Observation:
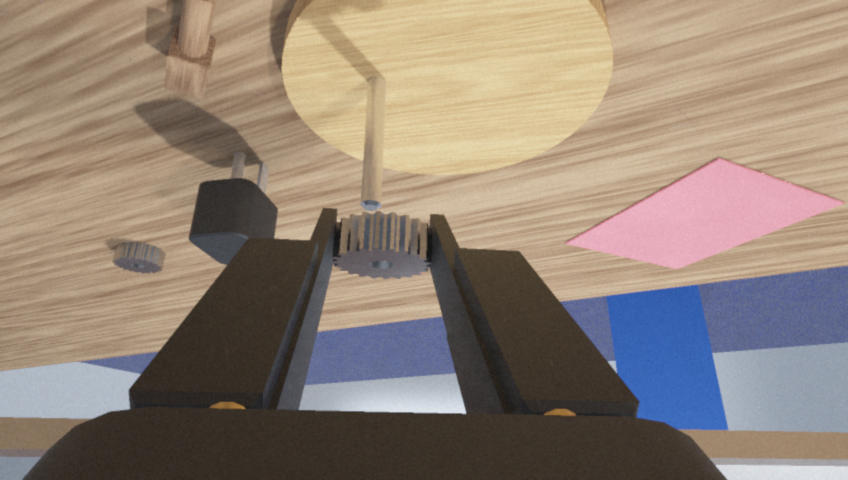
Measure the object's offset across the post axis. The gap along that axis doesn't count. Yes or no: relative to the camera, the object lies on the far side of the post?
No

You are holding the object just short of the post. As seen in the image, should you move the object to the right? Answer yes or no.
No

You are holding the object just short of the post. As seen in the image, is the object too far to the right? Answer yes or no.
Yes

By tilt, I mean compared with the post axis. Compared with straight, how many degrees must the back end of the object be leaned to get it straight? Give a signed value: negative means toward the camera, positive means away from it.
-4°

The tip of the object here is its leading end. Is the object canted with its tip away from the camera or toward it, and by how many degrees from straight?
Tip toward the camera, 4°
